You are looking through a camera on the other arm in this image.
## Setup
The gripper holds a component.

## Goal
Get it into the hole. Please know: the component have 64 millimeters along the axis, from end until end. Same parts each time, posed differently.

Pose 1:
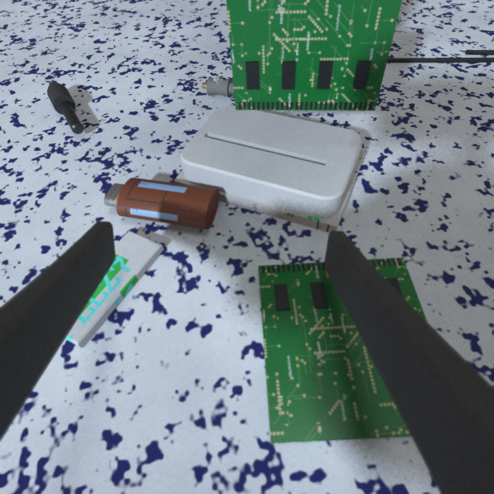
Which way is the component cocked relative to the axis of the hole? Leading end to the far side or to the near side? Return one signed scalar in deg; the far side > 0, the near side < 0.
0
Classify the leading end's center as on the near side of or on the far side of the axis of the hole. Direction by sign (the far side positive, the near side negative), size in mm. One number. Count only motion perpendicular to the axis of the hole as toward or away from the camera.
2.7
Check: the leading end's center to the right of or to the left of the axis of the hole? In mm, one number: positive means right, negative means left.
17.3
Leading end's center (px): (303, 109)
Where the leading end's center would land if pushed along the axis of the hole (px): (300, 145)
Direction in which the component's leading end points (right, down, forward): [0.05, 0.60, 0.79]
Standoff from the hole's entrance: 18.0 mm

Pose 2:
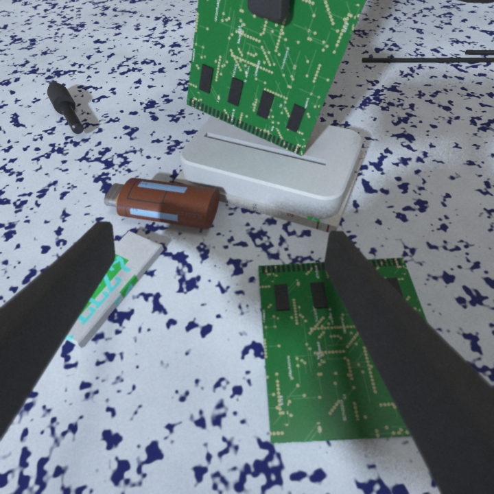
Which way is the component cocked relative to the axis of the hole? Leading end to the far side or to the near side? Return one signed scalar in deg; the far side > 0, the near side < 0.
-3
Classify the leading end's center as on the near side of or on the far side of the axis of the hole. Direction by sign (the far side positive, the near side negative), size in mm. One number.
4.3
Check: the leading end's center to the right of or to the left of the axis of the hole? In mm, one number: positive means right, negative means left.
-8.6
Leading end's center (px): (243, 129)
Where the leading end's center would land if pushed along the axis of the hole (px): (244, 142)
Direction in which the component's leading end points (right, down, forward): [-0.23, 0.64, 0.73]
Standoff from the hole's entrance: 7.3 mm

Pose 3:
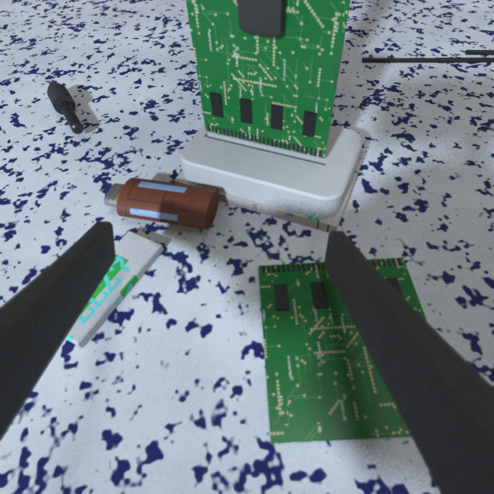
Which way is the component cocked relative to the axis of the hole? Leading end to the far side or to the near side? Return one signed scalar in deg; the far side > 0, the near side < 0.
0
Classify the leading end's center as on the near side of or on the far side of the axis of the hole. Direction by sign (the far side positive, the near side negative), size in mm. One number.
0.0
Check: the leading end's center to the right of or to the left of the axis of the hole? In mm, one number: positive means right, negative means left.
0.0
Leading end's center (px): (263, 143)
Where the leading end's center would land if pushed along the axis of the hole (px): (263, 148)
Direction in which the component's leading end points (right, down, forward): [0.04, 0.61, 0.79]
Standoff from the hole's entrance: 2.6 mm

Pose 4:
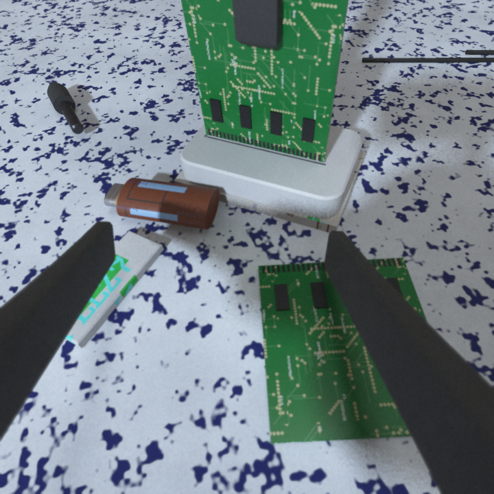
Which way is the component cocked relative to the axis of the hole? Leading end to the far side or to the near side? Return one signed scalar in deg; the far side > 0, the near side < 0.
3
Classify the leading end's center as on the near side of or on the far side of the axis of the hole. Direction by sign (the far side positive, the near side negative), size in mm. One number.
0.1
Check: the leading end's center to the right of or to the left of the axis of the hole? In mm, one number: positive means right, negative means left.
0.1
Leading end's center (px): (263, 147)
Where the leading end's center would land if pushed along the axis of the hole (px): (263, 147)
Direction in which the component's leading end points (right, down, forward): [0.06, 0.57, 0.82]
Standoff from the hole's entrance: 0.4 mm
